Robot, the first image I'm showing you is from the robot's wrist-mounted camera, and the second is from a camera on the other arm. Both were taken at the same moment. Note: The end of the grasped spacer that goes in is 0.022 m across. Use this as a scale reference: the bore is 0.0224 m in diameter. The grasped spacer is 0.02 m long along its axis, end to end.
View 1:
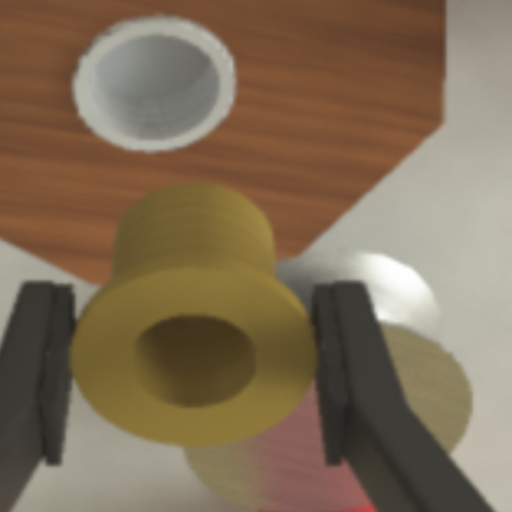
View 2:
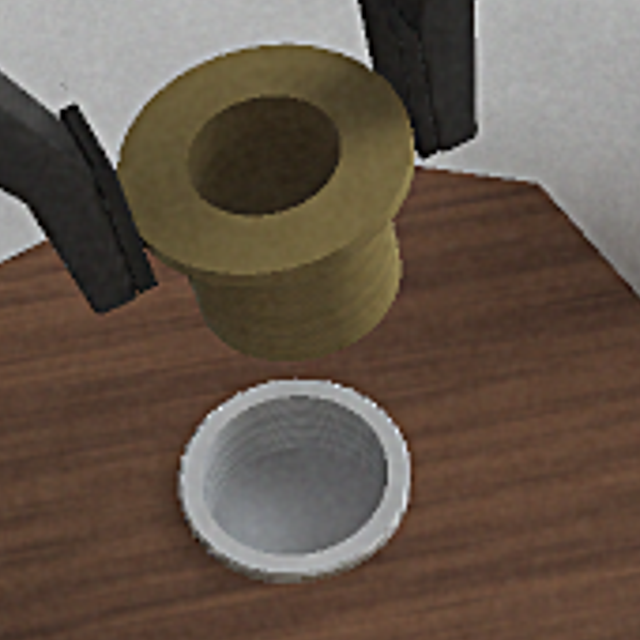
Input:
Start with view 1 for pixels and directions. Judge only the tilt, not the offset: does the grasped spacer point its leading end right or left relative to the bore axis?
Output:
right
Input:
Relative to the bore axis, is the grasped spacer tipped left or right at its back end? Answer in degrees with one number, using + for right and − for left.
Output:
-4
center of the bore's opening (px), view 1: [154, 89]
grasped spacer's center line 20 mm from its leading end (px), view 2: [264, 155]
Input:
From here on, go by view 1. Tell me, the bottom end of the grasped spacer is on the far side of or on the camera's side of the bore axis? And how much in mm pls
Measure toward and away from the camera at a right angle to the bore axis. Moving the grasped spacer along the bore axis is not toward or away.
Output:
camera's side, 0.2 mm
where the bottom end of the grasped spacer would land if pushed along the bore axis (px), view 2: [320, 459]
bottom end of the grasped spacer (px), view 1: [193, 245]
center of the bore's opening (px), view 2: [294, 473]
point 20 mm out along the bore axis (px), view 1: [161, 168]
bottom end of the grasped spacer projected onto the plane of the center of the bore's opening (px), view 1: [176, 86]
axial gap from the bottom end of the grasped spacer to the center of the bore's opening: 36.7 mm
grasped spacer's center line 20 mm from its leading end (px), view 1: [193, 360]
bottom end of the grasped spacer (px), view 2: [298, 277]
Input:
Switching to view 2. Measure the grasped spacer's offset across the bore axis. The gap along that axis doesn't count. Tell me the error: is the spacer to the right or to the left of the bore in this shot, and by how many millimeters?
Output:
To the right, 3.3 millimeters
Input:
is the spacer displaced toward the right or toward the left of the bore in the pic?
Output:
toward the right
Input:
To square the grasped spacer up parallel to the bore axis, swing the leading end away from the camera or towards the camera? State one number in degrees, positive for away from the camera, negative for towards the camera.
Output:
2
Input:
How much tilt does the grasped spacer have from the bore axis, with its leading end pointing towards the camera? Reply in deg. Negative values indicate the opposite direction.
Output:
2
